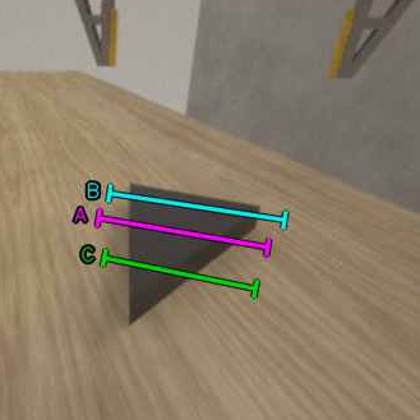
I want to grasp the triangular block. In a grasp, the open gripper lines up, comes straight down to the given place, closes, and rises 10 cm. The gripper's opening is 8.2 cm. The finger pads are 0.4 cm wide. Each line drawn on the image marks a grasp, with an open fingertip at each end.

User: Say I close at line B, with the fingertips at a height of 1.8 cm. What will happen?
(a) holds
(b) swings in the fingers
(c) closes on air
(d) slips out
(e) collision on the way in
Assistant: c
